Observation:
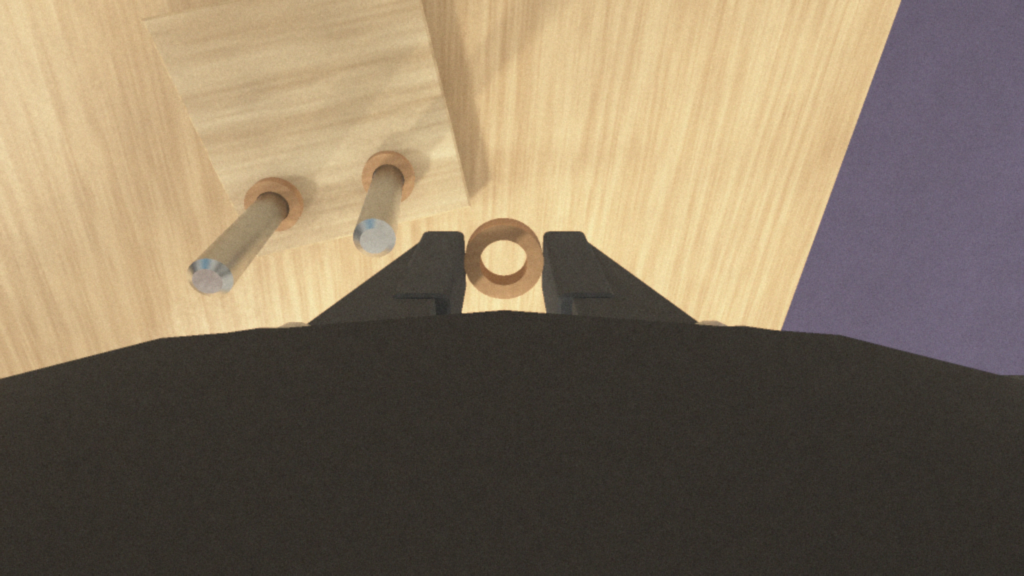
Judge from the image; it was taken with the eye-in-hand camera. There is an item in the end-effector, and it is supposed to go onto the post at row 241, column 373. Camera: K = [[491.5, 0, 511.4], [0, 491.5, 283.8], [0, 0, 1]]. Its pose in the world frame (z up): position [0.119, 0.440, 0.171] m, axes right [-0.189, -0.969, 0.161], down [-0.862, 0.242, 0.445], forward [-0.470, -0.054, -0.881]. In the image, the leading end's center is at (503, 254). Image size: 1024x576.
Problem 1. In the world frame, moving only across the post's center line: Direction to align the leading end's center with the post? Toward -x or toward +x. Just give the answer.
+x
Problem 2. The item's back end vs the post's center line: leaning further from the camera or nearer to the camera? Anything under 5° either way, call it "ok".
ok
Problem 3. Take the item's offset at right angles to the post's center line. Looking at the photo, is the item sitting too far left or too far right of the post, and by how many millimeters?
Too far right, 27.7 mm
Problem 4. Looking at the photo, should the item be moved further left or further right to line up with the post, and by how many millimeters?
Further left, 27.7 mm
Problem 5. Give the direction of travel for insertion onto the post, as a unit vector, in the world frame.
[0.00, 0.00, -1.00]
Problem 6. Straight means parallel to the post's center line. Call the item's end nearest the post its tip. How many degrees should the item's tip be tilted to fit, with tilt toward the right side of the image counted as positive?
-8°
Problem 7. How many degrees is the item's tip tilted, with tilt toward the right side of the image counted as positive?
8°
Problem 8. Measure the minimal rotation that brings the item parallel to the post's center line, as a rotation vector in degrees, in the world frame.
[8, -5, 0]
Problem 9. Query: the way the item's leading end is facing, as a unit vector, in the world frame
[-0.08, -0.13, -0.99]
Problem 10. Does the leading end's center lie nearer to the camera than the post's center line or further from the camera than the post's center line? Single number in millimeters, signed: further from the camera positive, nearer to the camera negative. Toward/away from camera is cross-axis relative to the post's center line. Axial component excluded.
1.3
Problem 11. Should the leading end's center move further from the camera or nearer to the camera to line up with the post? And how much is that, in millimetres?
nearer, 1.3 mm
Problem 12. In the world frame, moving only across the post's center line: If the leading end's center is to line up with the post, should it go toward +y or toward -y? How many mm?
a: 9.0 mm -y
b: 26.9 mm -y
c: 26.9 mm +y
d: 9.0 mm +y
c
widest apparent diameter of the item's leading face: 76 px
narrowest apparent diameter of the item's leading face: 71 px
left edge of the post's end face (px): (359, 242)
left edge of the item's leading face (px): (466, 254)
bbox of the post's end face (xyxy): [359, 228, 387, 253]
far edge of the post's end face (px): (375, 253)
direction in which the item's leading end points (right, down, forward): [-0.02, -0.40, 0.91]
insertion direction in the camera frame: [-0.16, -0.45, 0.88]
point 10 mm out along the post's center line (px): (369, 259)
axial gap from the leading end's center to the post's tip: 8.7 mm
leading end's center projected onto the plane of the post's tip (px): (498, 239)
